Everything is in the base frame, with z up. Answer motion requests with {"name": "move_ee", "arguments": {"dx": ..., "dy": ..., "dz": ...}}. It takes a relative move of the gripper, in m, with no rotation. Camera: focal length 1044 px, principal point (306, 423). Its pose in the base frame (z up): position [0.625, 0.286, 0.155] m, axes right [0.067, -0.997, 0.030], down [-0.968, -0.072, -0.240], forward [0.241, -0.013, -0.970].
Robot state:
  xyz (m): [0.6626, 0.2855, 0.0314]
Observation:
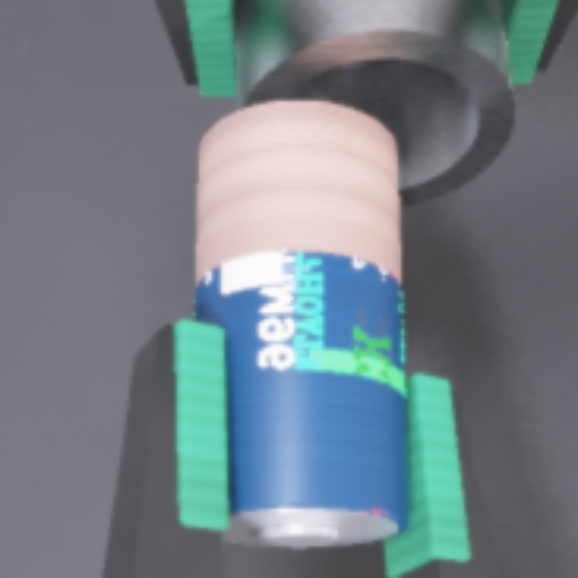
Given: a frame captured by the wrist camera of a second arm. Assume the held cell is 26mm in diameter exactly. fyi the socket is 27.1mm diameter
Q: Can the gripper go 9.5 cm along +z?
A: {"name": "move_ee", "arguments": {"dx": 0.0000, "dy": 0.0000, "dz": 0.0950}}

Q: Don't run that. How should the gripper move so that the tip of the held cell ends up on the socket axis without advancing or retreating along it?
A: {"name": "move_ee", "arguments": {"dx": 0.0013, "dy": -0.0101, "dz": 0.0018}}
